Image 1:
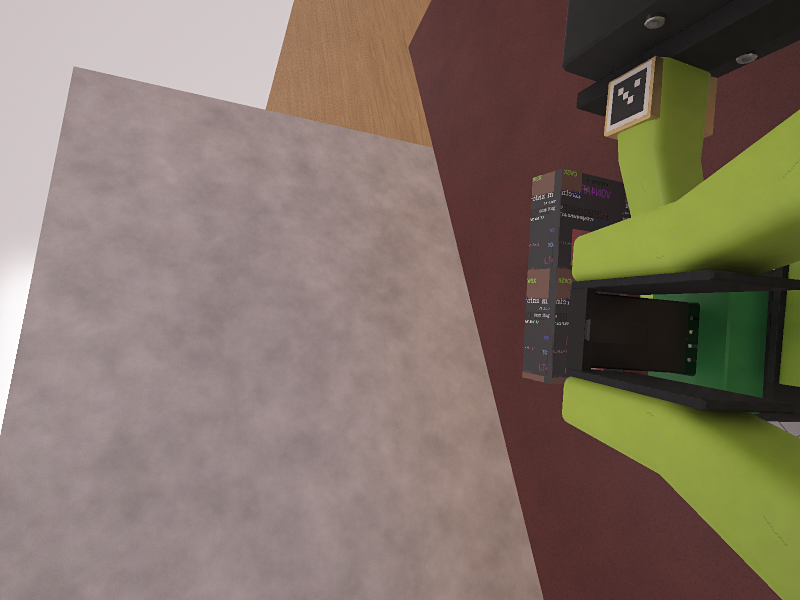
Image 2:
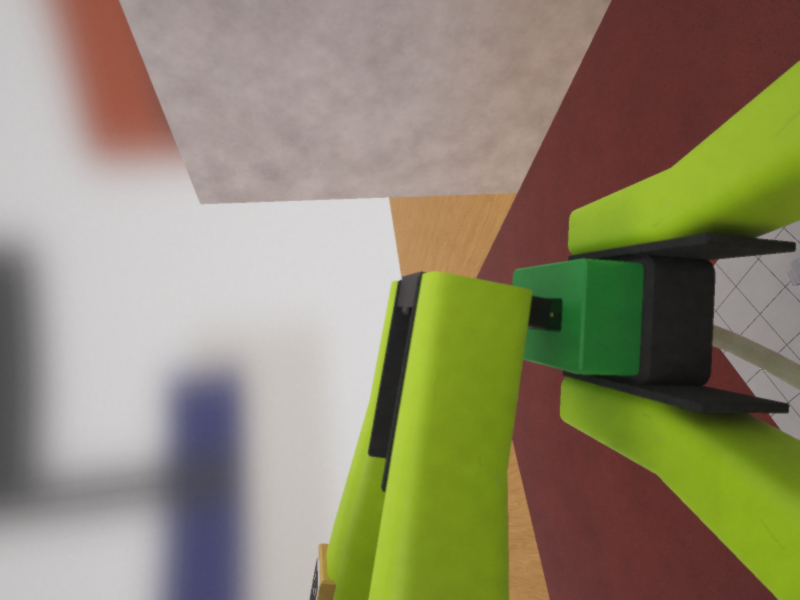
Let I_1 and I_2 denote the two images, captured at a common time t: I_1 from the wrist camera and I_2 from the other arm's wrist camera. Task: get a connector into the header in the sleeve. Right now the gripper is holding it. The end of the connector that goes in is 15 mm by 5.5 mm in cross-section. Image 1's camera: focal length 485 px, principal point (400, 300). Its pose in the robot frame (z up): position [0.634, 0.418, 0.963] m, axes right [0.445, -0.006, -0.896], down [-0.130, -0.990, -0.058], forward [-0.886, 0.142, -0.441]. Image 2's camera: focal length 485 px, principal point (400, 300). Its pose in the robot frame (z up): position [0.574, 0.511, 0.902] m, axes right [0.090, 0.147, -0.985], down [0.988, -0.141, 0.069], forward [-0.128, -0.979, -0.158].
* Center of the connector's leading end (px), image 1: (677, 337)
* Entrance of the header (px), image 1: (685, 338)
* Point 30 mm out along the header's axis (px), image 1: (570, 329)
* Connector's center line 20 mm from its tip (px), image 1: (594, 330)
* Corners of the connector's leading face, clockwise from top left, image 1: (670, 302), (690, 302), (685, 373), (666, 370)
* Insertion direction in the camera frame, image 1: [0.94, 0.09, 0.33]
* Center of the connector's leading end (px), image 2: (531, 313)
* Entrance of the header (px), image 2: (540, 314)
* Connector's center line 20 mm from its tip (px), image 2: (430, 294)
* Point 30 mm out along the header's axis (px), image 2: (385, 305)
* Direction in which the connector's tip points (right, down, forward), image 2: [0.97, 0.18, 0.18]
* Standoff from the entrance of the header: 2.1 mm
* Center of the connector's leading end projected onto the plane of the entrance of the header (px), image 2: (541, 314)
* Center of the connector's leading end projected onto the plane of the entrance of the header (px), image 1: (685, 337)

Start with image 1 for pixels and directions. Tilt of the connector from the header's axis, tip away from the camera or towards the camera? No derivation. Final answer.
Towards

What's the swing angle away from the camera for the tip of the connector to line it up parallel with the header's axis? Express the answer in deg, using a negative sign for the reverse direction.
7

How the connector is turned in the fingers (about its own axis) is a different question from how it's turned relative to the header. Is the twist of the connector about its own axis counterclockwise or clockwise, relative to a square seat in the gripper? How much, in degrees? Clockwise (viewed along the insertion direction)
0°
